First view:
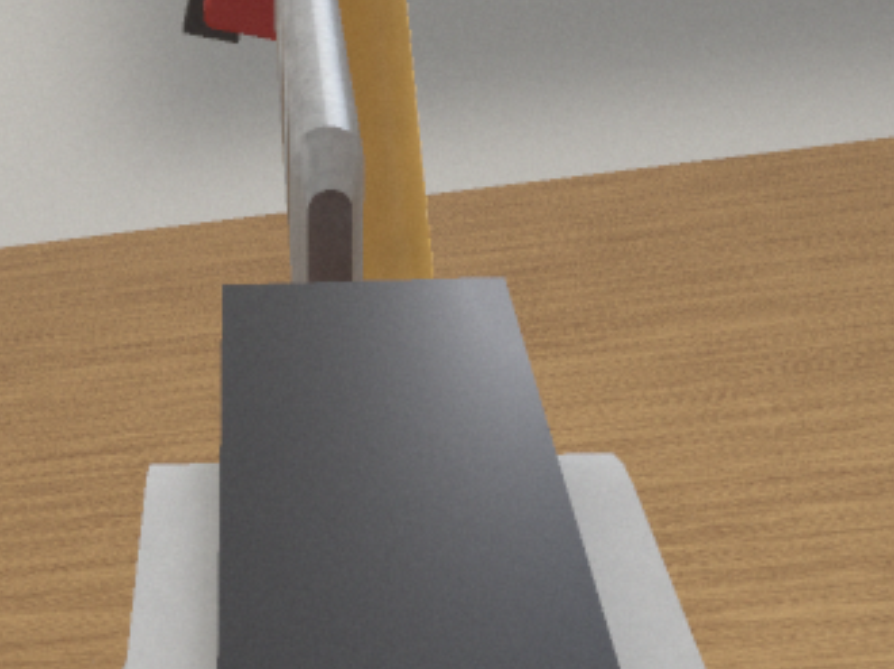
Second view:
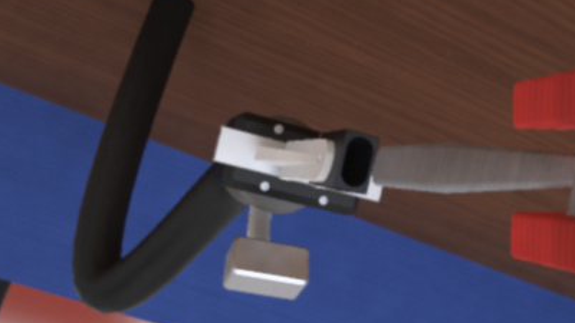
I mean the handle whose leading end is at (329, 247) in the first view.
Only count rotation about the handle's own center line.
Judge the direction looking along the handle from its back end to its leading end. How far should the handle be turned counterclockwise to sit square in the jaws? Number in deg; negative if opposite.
13
